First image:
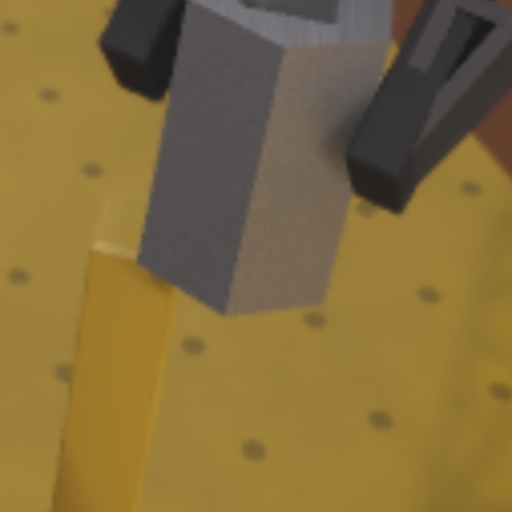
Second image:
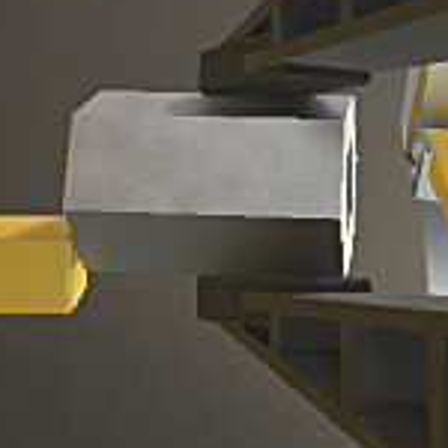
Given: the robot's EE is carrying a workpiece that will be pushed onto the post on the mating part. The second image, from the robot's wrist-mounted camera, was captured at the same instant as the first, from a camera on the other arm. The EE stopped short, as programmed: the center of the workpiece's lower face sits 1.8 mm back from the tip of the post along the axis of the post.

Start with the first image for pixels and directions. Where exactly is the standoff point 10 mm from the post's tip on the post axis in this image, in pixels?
[151, 172]
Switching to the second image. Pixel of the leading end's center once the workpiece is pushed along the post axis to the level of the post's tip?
[79, 179]
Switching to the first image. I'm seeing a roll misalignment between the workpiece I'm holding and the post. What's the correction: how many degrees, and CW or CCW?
4° CW
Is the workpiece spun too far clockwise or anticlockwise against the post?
anticlockwise
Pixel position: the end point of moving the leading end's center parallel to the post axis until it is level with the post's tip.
[231, 263]
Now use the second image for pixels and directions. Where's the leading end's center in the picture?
[91, 179]
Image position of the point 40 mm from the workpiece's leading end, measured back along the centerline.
[337, 186]
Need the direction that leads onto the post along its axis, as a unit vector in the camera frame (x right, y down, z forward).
[-1.00, 0.00, 0.02]
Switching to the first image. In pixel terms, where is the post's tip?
[143, 225]
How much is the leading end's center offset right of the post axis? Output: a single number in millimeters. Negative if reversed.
13.3
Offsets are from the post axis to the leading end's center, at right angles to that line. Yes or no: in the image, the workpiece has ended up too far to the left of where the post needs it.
No
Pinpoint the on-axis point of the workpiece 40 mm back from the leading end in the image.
[289, 5]
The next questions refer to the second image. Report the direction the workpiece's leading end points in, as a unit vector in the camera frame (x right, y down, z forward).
[-0.99, -0.02, 0.14]
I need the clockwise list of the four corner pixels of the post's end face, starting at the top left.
[84, 222], [86, 284], [74, 308], [71, 242]
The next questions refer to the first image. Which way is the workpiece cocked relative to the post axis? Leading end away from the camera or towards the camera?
Towards
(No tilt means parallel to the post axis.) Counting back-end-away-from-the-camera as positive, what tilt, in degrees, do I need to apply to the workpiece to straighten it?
-7 degrees
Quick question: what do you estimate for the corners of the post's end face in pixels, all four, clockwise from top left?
[114, 192], [187, 210], [172, 259], [97, 240]
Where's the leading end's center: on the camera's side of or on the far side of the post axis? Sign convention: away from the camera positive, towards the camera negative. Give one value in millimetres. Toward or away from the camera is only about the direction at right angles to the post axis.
-4.0
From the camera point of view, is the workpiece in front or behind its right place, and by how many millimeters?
In front, 4.0 mm
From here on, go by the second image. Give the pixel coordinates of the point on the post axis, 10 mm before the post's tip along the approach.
[140, 264]
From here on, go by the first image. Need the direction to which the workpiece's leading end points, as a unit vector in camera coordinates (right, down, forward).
[-0.12, 0.88, 0.46]
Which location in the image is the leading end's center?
[233, 253]
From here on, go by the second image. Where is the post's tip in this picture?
[79, 264]
